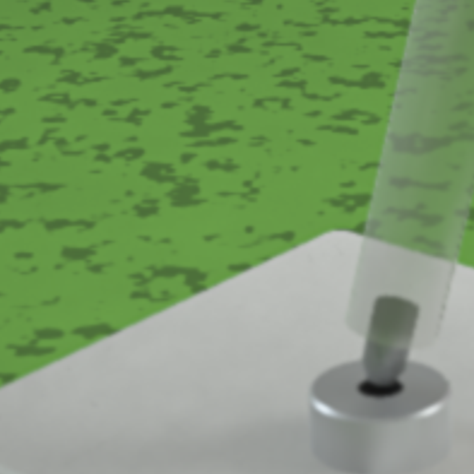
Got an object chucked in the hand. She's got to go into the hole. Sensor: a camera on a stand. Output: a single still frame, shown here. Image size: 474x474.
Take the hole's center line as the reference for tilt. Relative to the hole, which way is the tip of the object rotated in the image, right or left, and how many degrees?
Left, 13 degrees

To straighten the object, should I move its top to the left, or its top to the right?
Top to the left

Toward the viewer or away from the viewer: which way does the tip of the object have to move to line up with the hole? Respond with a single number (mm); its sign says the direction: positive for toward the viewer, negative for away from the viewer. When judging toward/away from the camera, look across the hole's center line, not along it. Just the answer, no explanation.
0.0

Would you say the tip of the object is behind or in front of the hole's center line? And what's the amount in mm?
0.0 mm

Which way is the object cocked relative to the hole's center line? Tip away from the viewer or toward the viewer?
toward

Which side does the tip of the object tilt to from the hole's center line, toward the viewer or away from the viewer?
toward
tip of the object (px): (379, 379)
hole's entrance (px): (380, 387)
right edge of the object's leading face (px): (393, 381)
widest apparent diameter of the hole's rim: 47 px
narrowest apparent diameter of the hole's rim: 21 px
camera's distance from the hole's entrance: 25.8 cm
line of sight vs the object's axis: 68°
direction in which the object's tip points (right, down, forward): [-0.22, 0.89, 0.40]
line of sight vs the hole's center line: 64°
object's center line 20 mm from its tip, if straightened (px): (376, 211)
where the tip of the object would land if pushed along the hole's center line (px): (380, 387)
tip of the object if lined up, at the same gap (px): (380, 379)
